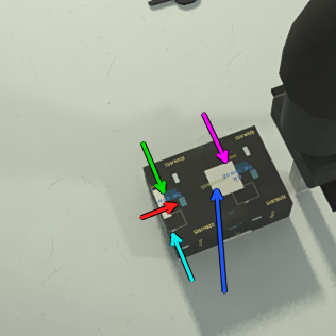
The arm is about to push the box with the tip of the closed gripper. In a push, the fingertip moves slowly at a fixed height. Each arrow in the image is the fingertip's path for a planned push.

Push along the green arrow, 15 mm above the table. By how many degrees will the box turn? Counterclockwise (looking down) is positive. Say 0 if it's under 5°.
18
